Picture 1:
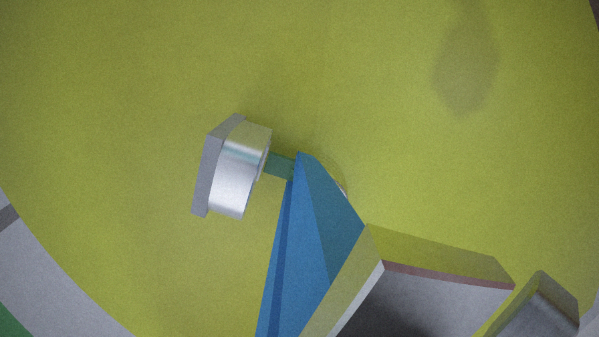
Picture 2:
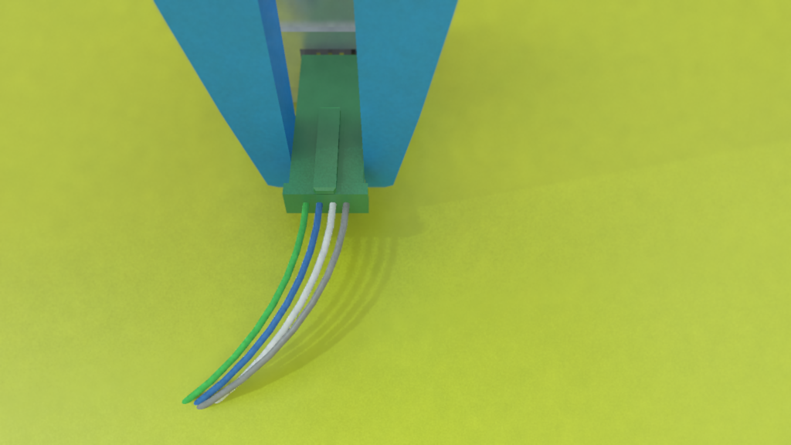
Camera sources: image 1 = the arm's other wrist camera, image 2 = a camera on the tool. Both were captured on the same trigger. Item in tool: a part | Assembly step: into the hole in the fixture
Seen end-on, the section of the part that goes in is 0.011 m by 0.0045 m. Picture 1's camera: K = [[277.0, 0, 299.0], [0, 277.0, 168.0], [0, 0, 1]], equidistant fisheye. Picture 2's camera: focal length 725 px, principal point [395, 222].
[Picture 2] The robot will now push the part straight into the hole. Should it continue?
Yes. It's lined up and straight, so slide it straight in.
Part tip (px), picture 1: [266, 161]
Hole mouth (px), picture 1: [264, 160]
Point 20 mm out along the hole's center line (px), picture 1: [300, 172]
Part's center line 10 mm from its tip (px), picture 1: [284, 167]
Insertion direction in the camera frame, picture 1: [-0.94, -0.31, -0.11]
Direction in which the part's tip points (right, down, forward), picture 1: [-0.94, -0.31, -0.11]
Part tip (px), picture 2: [335, 63]
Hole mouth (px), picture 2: [335, 60]
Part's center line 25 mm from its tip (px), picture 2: [327, 180]
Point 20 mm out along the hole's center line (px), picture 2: [329, 151]
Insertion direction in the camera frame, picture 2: [0.00, -0.84, 0.55]
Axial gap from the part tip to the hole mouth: 0.10 cm
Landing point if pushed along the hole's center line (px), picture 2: [335, 59]
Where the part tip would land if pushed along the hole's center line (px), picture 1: [264, 160]
